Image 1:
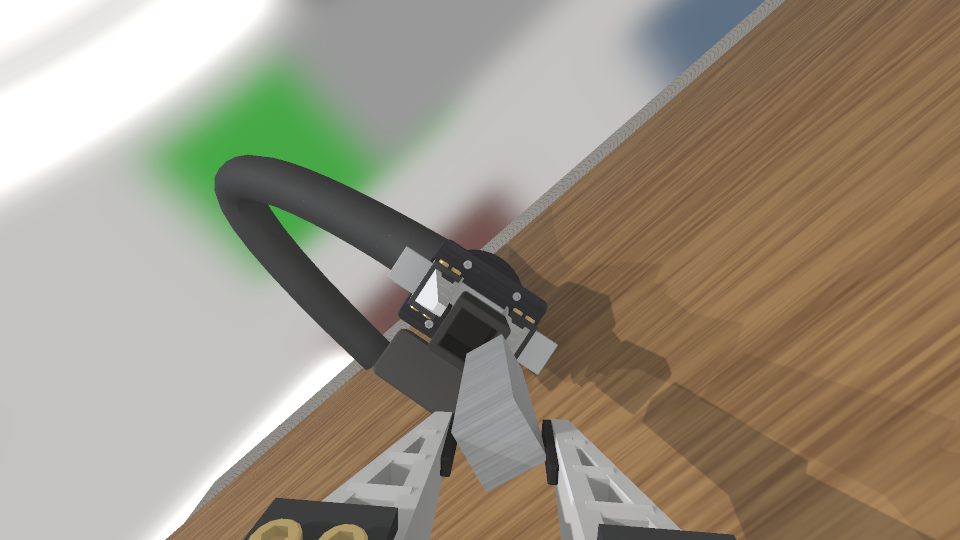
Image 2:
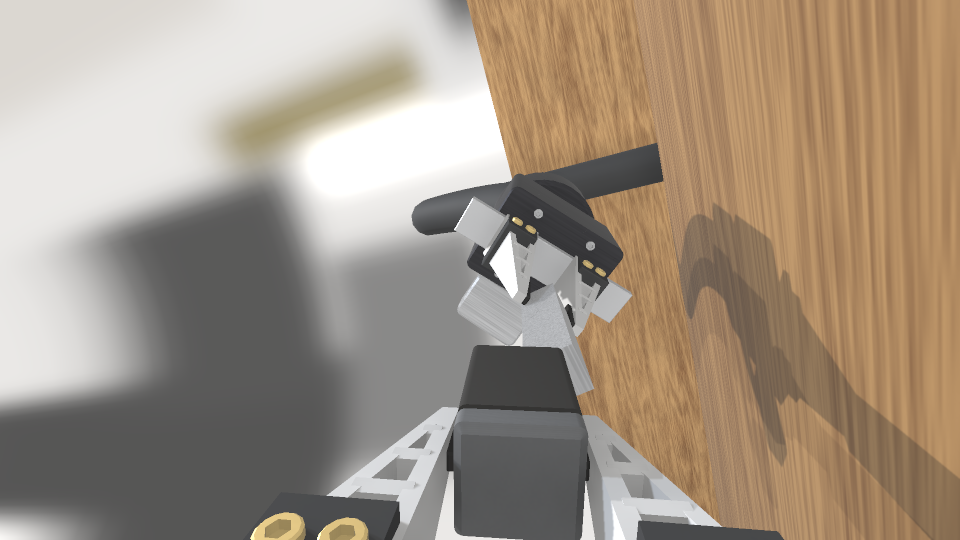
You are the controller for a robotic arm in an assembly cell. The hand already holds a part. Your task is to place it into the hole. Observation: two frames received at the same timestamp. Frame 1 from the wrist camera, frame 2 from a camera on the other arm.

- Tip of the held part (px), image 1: [494, 361]
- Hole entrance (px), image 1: [469, 338]
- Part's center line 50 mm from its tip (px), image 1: [497, 411]
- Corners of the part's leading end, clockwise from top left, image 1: [466, 353], [501, 333], [521, 368], [486, 388]
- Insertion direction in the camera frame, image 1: [0.01, -0.03, 1.00]
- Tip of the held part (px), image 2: [558, 376]
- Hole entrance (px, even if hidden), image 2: [516, 387]
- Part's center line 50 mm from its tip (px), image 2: [546, 319]
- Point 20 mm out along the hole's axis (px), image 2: [516, 359]
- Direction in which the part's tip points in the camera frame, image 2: [-0.08, 0.23, -0.97]
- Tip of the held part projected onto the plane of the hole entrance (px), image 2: [561, 386]
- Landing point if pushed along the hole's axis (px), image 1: [493, 357]
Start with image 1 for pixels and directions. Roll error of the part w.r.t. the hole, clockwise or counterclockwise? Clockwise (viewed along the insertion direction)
Clockwise
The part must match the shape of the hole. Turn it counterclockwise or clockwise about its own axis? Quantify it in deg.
Counterclockwise, 27°
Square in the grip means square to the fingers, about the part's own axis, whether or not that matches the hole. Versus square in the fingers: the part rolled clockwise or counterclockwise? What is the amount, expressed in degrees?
Counterclockwise, 32°
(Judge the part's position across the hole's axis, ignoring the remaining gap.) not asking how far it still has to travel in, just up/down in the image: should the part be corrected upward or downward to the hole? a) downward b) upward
b
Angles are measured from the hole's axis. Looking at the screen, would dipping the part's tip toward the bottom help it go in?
Yes
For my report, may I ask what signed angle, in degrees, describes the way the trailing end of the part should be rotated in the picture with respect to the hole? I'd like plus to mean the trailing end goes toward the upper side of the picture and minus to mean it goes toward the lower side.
+2°
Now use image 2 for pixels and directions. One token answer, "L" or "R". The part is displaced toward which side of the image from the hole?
R
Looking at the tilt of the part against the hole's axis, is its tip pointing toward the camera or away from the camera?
Away
